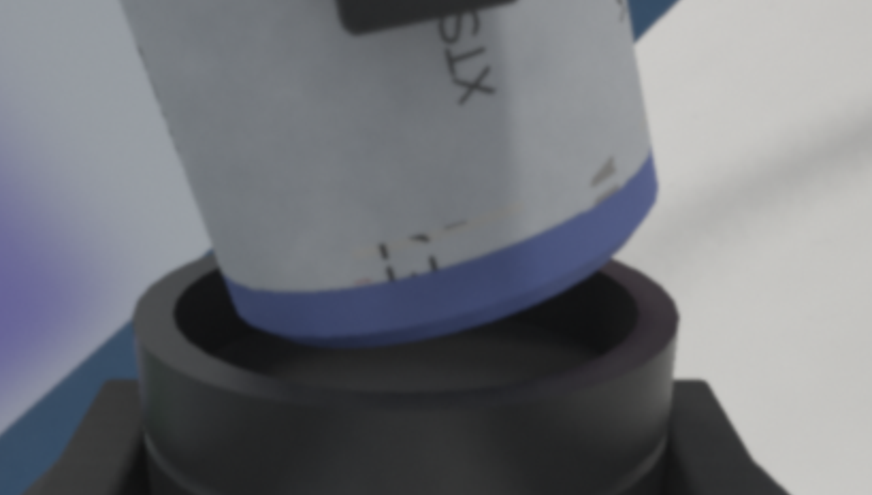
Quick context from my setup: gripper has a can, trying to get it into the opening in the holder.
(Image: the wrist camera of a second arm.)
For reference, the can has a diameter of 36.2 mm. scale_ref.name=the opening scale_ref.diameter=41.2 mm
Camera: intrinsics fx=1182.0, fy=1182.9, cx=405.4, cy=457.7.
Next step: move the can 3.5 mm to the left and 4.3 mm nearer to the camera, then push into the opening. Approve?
No. That move goes the wrong way. Swing the can's tail end 16 degrees to the right and 3 degrees further from the camera, pivoting on its leading end. Move the can 3.5 mm to the left and 4.3 mm further from the camera. Then slide it straight in.
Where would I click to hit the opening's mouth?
[405, 300]
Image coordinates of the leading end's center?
[446, 256]
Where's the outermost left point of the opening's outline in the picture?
[177, 298]
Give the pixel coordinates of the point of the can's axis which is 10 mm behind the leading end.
[414, 141]
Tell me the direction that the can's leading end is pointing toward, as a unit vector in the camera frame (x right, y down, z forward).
[0.27, 0.84, 0.47]
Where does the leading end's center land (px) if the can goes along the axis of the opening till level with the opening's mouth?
[445, 316]
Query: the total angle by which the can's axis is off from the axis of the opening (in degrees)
16
